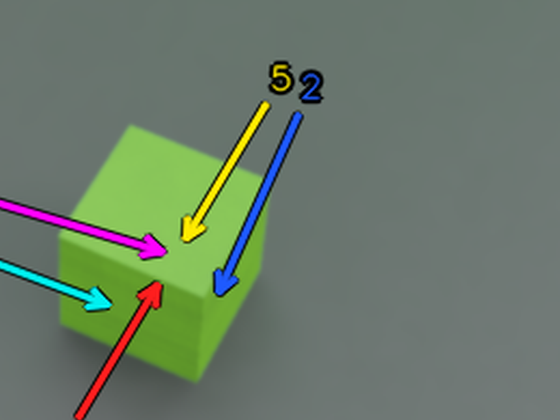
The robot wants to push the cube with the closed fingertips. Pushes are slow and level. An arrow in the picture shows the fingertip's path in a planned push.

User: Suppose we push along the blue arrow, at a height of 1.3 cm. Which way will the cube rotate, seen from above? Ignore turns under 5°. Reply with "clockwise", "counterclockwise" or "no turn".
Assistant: clockwise

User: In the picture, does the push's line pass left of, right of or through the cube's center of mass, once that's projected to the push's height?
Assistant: Right of it

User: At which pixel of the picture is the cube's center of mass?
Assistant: [163, 253]

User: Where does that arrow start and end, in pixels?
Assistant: From [298, 115] to [219, 291]
